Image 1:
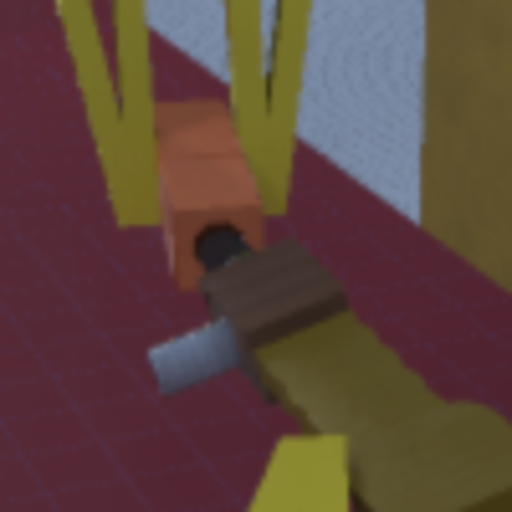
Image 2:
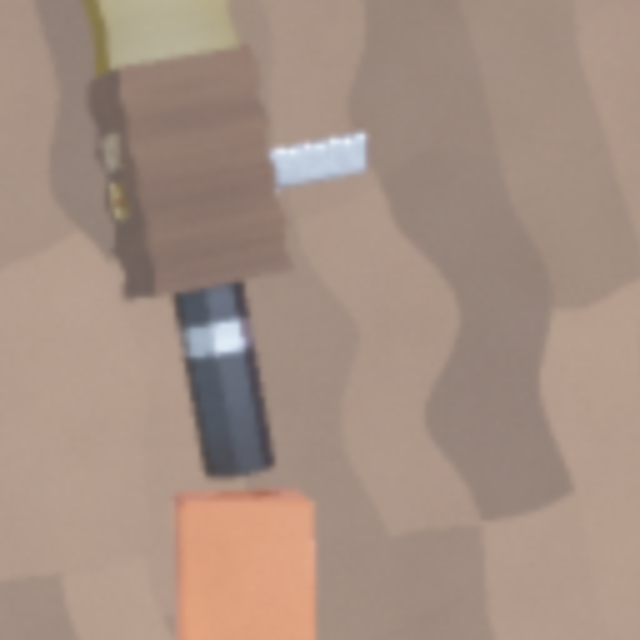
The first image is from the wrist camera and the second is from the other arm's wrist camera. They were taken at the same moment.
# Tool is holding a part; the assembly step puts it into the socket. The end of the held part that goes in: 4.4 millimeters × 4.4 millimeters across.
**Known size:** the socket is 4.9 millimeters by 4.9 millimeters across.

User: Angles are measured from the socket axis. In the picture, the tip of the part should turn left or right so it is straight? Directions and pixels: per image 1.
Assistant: right

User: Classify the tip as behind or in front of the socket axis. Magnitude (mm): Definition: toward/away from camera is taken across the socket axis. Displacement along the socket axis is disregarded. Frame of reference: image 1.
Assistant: 0.0 mm
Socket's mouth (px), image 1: (219, 247)
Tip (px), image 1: (221, 252)
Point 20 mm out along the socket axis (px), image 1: (244, 330)
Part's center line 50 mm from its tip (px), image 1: (405, 455)
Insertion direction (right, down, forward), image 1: [-0.10, -0.33, 0.94]
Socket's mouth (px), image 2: (240, 494)
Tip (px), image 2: (240, 472)
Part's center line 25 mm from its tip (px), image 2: (173, 97)
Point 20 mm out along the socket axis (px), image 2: (235, 192)
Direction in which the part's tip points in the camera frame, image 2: [0.19, 0.97, 0.13]
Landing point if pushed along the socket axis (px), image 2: (240, 495)
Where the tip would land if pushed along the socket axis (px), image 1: (219, 246)
